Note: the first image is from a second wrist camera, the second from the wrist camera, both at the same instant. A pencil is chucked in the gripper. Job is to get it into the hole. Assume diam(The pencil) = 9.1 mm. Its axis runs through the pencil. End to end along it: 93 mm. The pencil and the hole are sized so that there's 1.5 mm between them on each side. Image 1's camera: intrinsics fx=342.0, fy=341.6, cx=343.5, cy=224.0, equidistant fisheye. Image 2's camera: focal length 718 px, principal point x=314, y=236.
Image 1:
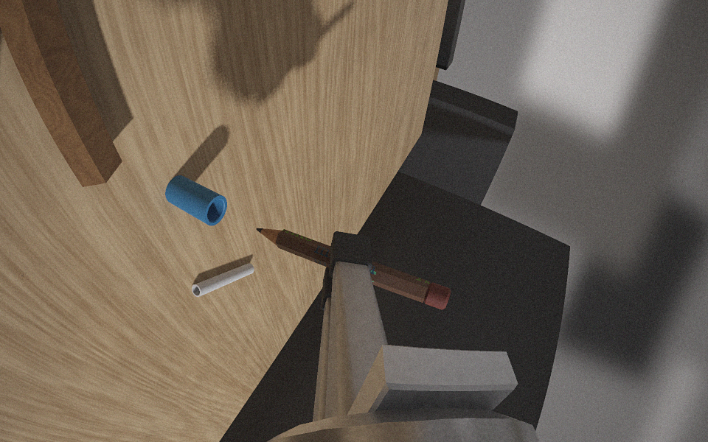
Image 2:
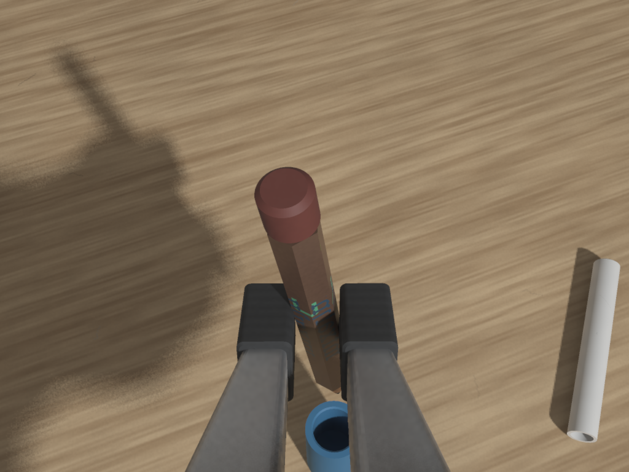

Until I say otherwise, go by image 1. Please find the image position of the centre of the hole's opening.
x=216, y=210
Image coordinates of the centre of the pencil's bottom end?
x=256, y=228
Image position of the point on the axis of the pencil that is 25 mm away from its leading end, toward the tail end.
x=300, y=246
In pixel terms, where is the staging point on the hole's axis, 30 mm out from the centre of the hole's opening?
x=262, y=235
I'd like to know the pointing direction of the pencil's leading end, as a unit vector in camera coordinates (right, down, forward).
[-0.90, -0.30, 0.33]
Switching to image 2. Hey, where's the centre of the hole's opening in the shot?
x=334, y=429
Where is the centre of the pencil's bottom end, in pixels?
x=337, y=392
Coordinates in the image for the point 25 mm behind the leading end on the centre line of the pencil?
x=328, y=356
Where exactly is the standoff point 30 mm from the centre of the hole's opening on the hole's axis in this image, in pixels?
x=336, y=395
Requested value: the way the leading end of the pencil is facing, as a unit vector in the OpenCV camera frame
[0.11, 0.51, 0.85]
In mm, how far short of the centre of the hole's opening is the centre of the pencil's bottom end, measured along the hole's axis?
24.6 mm
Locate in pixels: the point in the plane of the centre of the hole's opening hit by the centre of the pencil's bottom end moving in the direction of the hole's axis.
x=335, y=420
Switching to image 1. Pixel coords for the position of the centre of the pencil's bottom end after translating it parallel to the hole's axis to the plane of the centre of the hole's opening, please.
x=219, y=209
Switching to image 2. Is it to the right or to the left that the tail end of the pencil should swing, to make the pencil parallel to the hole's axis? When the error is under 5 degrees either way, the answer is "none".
Right
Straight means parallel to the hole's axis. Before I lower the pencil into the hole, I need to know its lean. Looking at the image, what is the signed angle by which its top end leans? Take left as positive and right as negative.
6°
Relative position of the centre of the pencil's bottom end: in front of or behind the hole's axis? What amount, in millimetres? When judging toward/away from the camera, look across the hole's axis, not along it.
Behind, 2.6 mm
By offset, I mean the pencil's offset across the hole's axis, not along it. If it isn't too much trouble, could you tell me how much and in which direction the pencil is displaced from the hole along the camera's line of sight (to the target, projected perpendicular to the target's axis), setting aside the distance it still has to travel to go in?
2.6 mm away from the camera
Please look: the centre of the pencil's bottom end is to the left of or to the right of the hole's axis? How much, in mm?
Right, 0.3 mm
